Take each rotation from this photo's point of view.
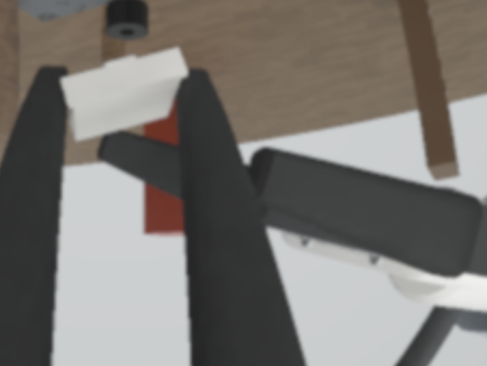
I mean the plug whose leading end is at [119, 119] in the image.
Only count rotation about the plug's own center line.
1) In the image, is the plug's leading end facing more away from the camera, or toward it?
Away
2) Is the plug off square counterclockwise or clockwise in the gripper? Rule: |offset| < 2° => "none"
Counterclockwise
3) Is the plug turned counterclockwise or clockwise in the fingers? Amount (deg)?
18° counterclockwise
